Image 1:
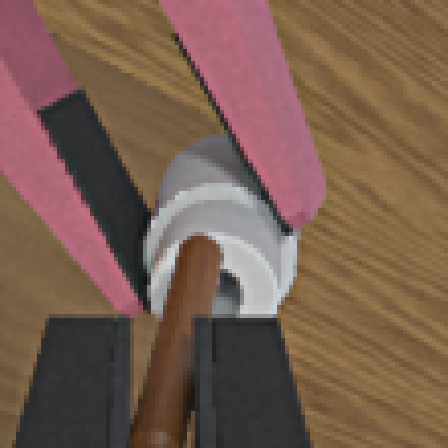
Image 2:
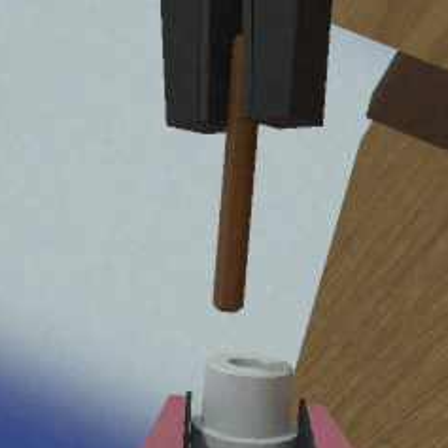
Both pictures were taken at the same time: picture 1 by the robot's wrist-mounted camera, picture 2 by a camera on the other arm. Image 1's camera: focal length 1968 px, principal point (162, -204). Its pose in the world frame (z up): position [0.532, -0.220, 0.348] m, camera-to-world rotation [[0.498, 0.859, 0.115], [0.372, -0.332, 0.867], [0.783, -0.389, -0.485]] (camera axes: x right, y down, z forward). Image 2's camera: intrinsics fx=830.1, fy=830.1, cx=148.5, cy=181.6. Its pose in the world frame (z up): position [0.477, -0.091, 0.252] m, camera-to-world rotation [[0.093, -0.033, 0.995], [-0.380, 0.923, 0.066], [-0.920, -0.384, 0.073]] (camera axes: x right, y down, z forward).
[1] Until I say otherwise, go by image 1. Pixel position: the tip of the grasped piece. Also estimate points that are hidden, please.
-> (201, 253)

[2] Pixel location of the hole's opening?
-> (213, 296)

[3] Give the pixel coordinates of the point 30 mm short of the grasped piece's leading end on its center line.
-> (164, 409)

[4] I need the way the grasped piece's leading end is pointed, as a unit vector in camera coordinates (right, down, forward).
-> [0.12, -0.19, 0.98]

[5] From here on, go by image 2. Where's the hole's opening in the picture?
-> (249, 362)

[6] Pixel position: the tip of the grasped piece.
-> (227, 310)

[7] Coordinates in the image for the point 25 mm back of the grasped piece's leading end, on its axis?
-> (242, 130)

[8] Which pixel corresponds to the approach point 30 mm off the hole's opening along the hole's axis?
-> (262, 160)

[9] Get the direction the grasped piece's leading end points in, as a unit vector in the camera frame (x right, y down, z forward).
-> [-0.08, 1.00, 0.05]

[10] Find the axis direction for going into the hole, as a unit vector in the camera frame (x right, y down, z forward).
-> [-0.06, 1.00, 0.04]

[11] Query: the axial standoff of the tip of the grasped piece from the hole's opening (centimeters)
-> 0.89 cm

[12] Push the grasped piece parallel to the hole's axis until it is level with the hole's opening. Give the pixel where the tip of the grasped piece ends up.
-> (223, 373)

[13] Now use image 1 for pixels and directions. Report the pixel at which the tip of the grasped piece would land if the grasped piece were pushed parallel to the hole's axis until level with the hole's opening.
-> (208, 215)

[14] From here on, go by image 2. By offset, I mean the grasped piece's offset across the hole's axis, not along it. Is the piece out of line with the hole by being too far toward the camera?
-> Yes

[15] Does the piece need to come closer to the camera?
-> No.

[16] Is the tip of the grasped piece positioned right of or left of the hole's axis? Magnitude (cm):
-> left, 0.36 cm

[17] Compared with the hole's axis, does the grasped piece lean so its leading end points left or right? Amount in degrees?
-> left, 1 deg

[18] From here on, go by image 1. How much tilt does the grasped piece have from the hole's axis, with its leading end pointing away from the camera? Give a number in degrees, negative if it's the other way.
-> 0
